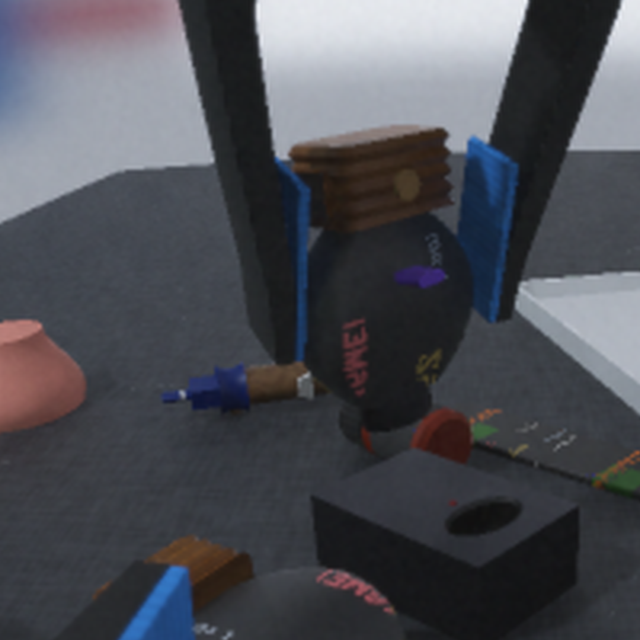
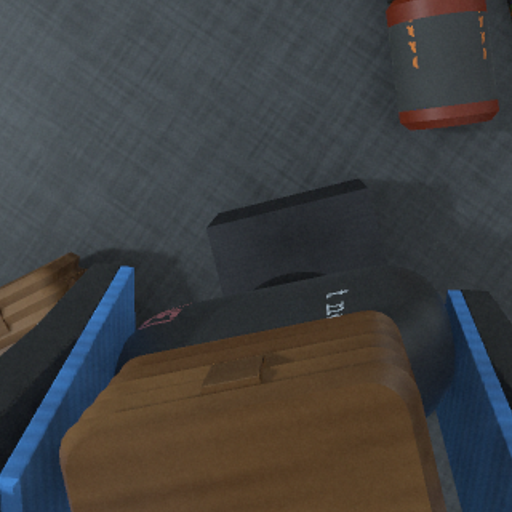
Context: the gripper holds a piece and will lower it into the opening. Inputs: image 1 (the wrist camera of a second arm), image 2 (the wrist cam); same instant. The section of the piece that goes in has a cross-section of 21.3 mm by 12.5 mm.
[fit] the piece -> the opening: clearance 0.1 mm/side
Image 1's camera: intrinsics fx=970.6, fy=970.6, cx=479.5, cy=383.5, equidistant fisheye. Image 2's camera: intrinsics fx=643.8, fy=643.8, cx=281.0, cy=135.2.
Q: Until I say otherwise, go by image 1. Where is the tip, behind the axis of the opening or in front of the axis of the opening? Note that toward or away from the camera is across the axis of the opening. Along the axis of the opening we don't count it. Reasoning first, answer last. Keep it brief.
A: Image 1: tip at [397, 417], opening at [484, 515]
Image 2: tip at [295, 303], opening at [332, 385]
Let g be the gap along the axis, d the offset away from image 1's camera, and s the offset to the right in image 1
s ≈ -20.2 mm
In image 1 it looks 24.6 mm out along the axis: 0.88 g + 0.47 d + 0.02 s = 24.6
In image 2 it looks -15.7 mm out along the axis: 0.39 g - 0.71 d + 0.58 s = -15.7
Solving: g = 19.7 mm, d = 16.4 mm
Final answer: Behind

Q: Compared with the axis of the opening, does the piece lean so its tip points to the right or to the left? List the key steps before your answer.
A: Tip at [397, 417]
50 mm back along its center line: [376, 219]
If it were straight, that would be at [387, 217]
The difference has a component of 10.3 px to the left
At about 4.31 px/mm, that's 10.3 / 4.31 = 2.4 mm
Its back end leans asin(2.4 / 50) = 3° that way, so its tip points to the right
Final answer: Right

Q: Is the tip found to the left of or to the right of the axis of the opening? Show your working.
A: Tip at [397, 417], opening at [484, 515]
Gap along the axis ≈ 19.8 mm
Pushed straight in, it lands at [401, 489]
Its miss has a component of 81.4 px to the left
Scale that way ≈ 4.03 px/mm
Offset = 81.4 / 4.03 = 20.2 mm
Final answer: Left

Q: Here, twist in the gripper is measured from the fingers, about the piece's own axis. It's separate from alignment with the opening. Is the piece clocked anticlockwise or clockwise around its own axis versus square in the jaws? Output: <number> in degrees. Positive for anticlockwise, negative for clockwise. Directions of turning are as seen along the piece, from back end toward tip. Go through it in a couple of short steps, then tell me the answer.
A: Across its tip, its midline runs from [367, 431] to [425, 404]
Square in the fingers, that would run from [361, 428] to [432, 407]
So it's rolled about 17° anticlockwise
Final answer: 17

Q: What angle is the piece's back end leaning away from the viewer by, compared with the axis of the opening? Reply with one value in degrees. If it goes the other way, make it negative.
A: -1
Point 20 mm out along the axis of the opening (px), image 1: [482, 439]
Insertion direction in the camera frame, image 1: [0.02, 0.94, 0.34]
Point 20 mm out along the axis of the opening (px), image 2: [337, 427]
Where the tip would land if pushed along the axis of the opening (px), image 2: [295, 278]

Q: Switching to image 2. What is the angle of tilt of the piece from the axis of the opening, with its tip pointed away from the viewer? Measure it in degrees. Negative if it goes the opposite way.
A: 1

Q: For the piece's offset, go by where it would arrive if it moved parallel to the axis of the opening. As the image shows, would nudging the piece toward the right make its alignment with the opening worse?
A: No

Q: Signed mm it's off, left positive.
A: 6.6 mm
